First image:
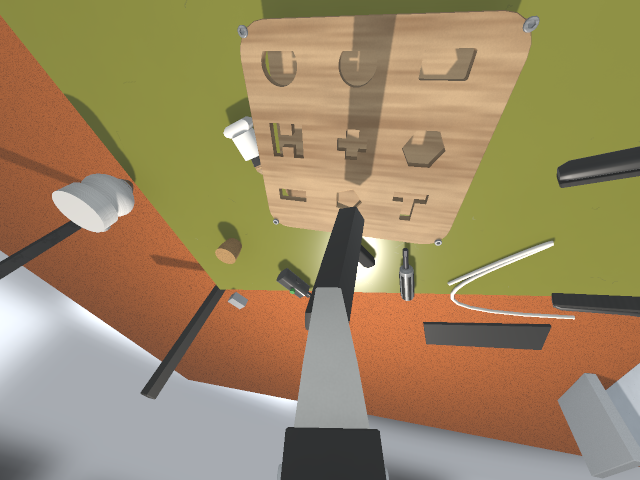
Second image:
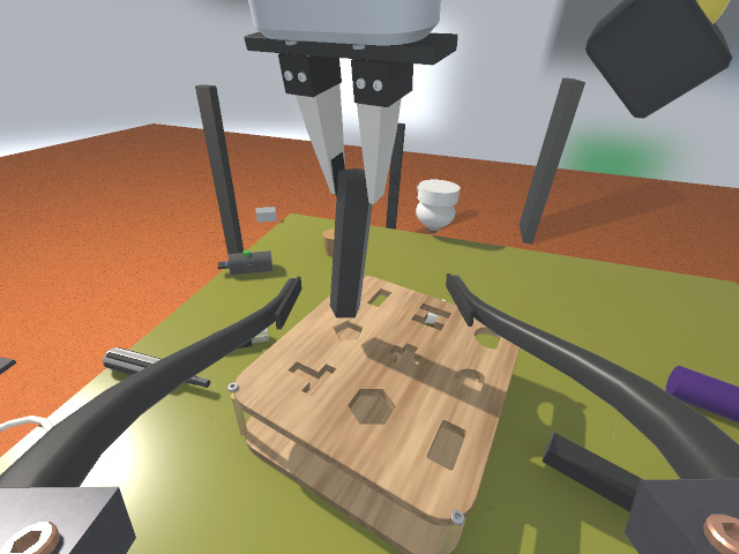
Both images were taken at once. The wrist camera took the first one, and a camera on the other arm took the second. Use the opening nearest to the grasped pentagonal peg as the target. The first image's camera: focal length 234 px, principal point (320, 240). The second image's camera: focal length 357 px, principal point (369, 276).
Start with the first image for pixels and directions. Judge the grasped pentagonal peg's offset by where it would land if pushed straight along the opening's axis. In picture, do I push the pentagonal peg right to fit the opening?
No
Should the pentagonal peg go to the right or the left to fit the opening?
It should go to the left.
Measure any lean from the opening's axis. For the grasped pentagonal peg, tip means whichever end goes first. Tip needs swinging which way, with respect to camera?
Toward the camera.
